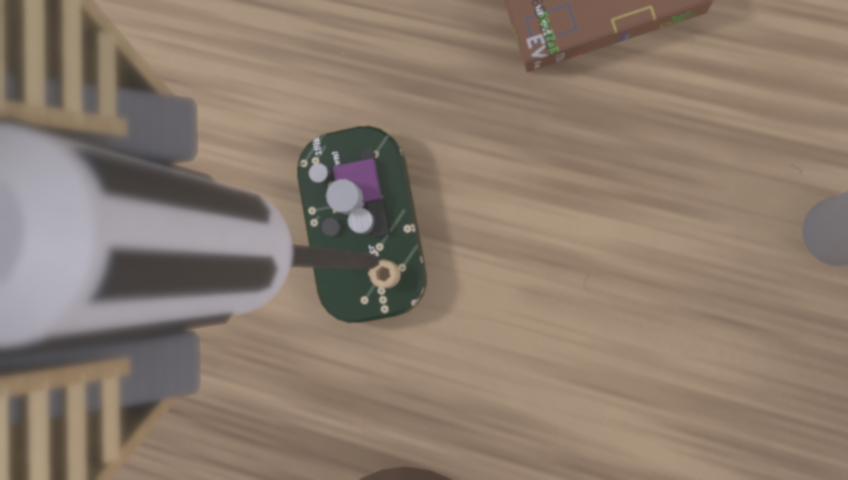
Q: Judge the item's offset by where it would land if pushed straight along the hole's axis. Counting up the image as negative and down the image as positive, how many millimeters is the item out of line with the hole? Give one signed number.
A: -2 mm

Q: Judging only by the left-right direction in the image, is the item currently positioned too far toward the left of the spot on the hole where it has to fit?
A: No

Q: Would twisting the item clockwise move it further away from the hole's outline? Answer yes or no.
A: Yes

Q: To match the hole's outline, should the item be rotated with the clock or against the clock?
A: against

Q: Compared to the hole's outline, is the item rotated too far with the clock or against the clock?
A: with
